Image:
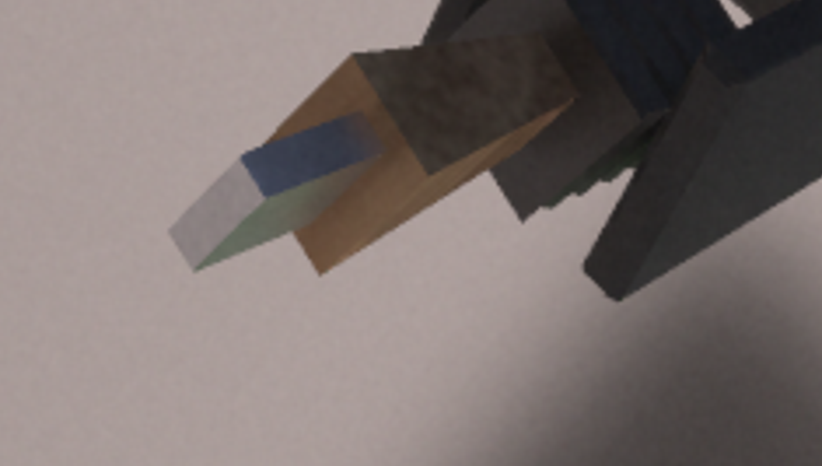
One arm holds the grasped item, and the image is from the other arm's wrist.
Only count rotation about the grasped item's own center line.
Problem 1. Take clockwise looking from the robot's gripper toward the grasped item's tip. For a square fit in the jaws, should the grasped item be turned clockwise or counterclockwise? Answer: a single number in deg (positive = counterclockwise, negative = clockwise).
-15

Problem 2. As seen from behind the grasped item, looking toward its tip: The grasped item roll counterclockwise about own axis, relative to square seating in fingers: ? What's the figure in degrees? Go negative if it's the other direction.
+15

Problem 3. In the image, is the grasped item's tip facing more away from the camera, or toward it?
toward
